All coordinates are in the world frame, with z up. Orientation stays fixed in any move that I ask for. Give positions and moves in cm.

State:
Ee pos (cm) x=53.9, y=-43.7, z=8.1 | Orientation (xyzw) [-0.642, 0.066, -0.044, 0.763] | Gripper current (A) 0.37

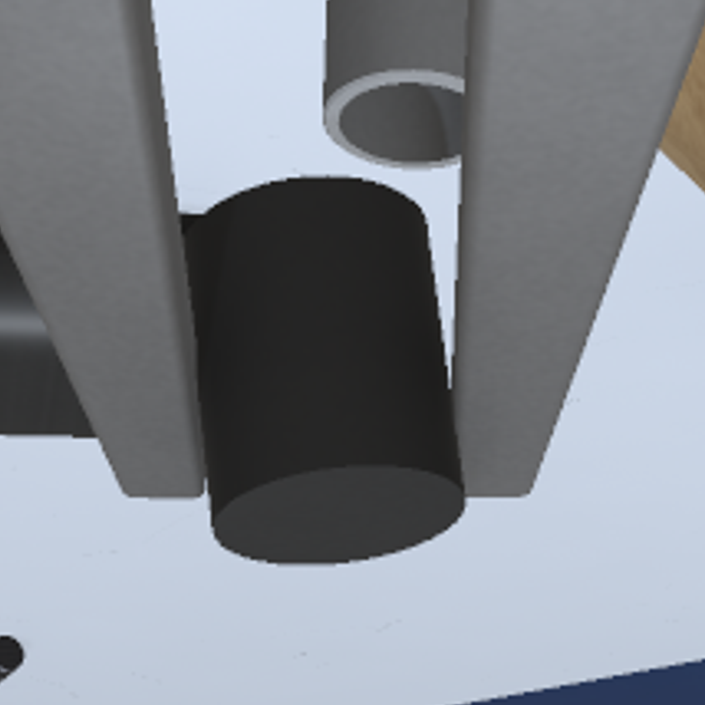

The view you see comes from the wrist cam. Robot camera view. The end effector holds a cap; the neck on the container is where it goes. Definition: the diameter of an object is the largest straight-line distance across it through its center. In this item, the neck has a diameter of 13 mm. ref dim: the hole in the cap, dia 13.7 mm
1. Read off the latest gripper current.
0.37 A

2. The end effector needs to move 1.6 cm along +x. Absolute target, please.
x=55.5, y=-43.7, z=8.1
